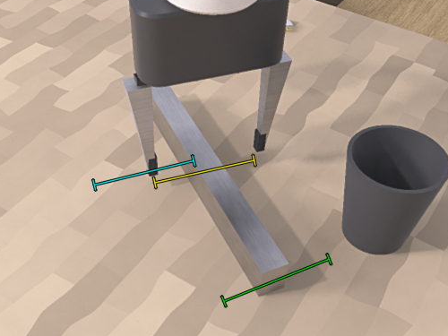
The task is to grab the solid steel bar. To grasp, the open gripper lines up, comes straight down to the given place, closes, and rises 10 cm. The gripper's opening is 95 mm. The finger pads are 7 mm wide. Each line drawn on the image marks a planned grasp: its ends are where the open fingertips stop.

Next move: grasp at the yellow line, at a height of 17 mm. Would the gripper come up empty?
No.
